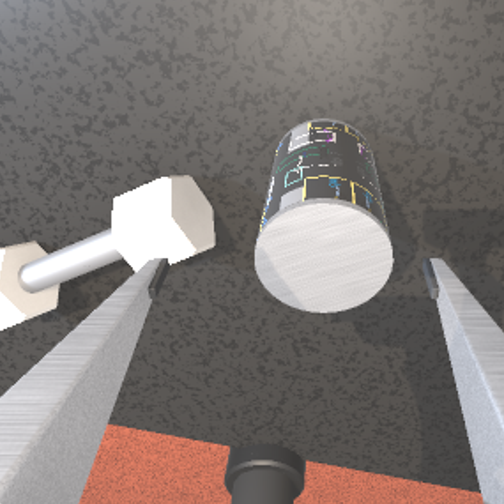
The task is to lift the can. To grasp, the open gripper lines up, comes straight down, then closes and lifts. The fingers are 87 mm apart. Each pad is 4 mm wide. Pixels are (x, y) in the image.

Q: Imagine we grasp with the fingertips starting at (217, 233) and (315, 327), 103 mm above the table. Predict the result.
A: It slips out as the fingers close.
